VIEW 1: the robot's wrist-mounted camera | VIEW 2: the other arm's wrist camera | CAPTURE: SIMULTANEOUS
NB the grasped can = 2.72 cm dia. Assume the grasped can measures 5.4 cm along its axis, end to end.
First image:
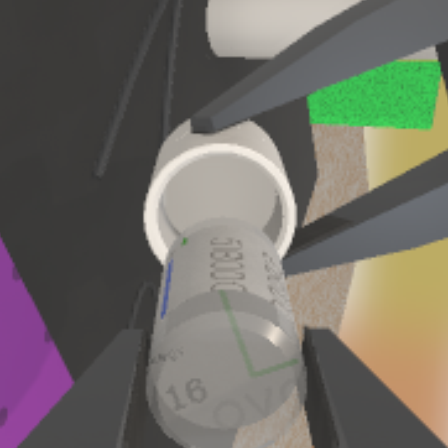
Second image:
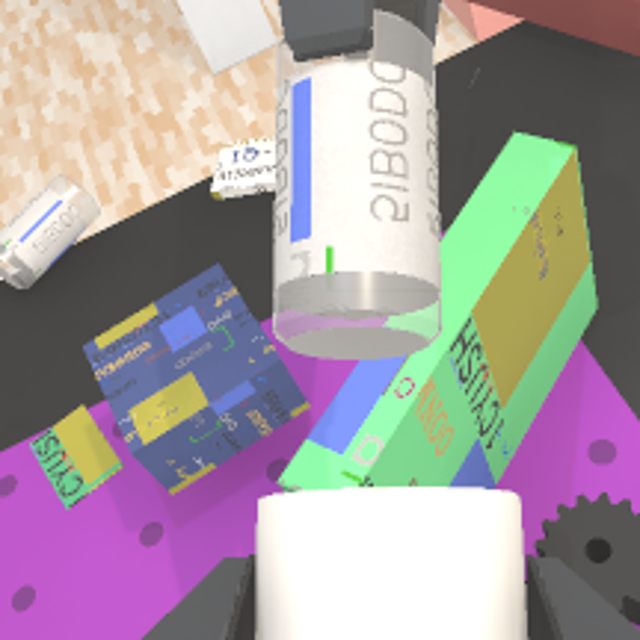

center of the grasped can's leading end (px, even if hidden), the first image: (222, 270)
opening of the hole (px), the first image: (220, 218)
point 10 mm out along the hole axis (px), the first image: (220, 231)
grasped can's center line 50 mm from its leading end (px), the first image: (226, 381)
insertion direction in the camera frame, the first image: [-0.03, -0.22, 0.98]
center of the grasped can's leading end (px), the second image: (357, 344)
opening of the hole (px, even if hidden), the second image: (388, 498)
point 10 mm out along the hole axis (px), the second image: (387, 433)
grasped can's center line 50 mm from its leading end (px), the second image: (356, 64)
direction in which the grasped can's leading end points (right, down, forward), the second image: [0.01, 0.97, -0.24]
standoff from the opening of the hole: 24.6 mm
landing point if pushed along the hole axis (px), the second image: (359, 499)
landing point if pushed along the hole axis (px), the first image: (221, 234)
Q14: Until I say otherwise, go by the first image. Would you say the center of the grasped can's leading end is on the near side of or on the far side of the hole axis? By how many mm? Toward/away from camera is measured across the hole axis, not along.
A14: far side, 4.5 mm
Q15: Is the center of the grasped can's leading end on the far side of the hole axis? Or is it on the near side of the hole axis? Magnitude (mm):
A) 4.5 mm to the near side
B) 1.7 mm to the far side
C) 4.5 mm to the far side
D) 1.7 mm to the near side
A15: C
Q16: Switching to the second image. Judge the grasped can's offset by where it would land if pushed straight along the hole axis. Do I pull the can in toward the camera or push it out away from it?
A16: Pull it in toward the camera, 1.0 mm.
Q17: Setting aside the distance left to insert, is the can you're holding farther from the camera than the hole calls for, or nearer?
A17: Farther
